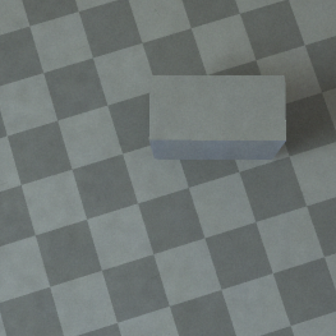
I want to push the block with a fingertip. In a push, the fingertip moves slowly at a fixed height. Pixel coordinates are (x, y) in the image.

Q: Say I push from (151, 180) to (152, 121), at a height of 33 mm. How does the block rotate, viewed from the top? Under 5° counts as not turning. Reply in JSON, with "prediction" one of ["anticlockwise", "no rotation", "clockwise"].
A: {"prediction": "clockwise"}
